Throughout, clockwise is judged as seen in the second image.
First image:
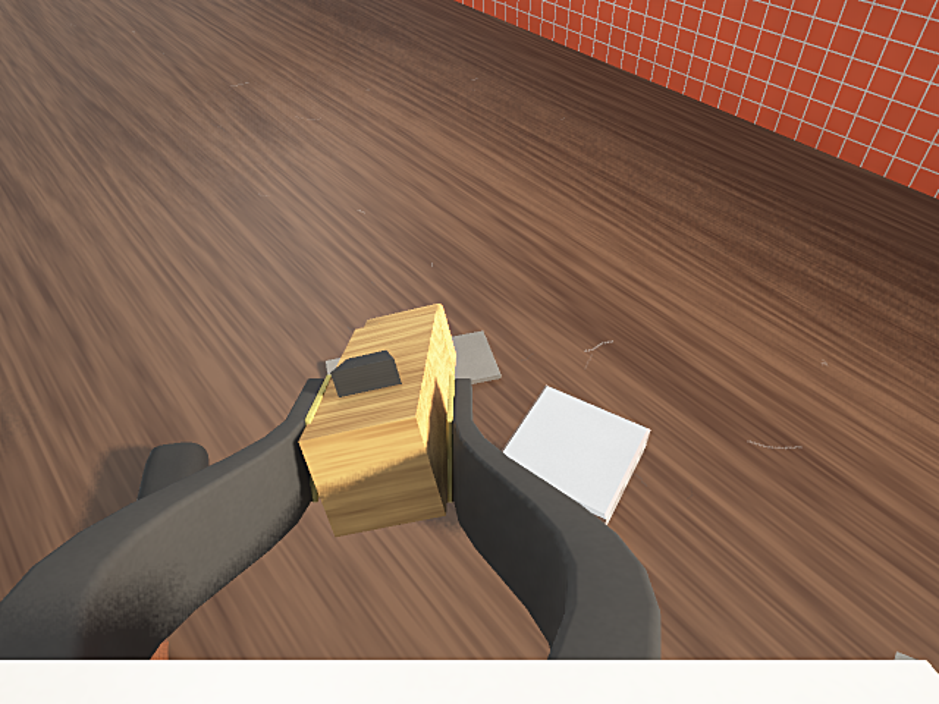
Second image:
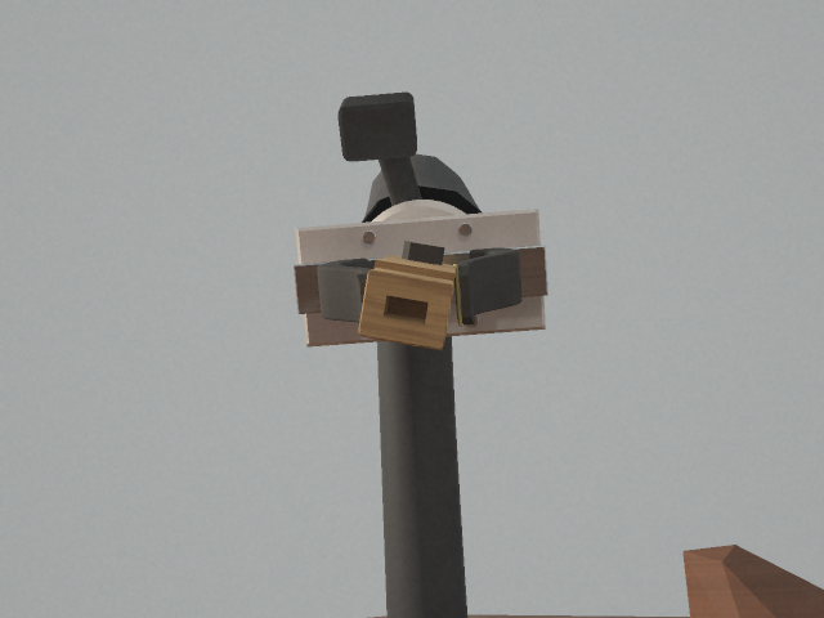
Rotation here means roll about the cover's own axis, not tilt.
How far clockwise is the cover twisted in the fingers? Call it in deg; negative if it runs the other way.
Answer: 14
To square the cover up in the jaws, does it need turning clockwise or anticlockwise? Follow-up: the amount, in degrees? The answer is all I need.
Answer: Anticlockwise, 14 degrees
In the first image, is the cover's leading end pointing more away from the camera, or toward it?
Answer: Away
